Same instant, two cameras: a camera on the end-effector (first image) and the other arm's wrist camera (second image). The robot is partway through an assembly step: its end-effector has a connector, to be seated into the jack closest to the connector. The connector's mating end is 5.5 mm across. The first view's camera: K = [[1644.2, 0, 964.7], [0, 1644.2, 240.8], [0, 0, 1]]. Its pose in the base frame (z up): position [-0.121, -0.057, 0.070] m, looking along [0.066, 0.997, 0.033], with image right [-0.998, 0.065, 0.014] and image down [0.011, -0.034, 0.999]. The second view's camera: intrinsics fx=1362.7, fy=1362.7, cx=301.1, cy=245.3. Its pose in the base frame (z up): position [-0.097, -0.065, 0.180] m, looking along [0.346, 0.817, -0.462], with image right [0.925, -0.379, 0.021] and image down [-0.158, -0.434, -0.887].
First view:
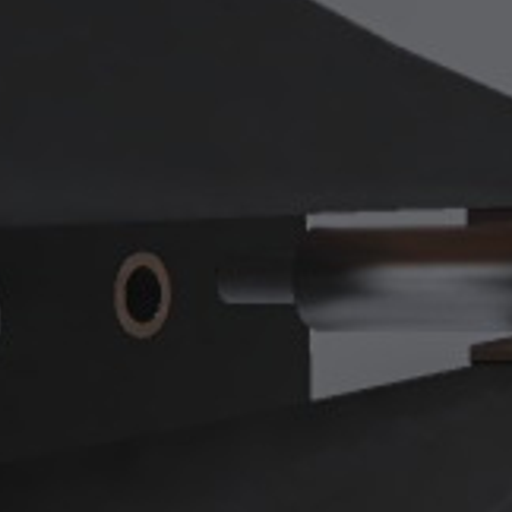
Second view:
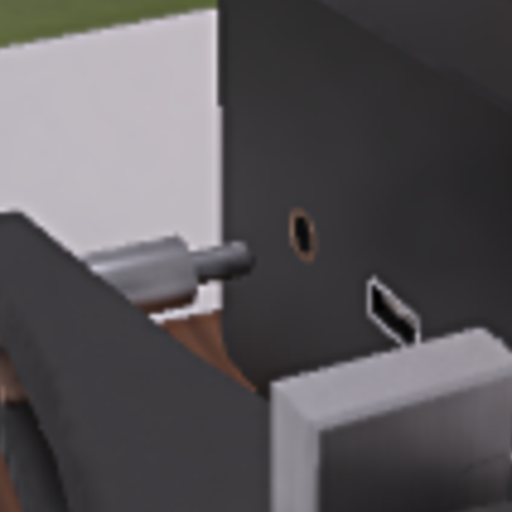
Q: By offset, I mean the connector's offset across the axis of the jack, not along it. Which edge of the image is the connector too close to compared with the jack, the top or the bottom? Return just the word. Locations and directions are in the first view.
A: top
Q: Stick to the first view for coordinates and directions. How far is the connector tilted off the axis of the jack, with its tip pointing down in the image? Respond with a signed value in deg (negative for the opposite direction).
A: -0.2
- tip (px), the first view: (224, 278)
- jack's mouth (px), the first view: (142, 294)
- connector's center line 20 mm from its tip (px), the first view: (401, 277)
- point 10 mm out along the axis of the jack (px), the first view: (228, 294)
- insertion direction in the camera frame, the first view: [-0.99, 0.01, 0.15]
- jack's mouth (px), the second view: (302, 235)
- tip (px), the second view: (248, 257)
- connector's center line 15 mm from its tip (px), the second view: (159, 276)
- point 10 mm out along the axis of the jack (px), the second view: (246, 247)
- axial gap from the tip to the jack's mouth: 9.8 mm
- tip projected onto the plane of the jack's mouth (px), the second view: (303, 245)
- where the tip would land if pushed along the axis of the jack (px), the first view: (141, 278)
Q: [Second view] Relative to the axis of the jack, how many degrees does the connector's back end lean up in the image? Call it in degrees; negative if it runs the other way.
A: 0.5
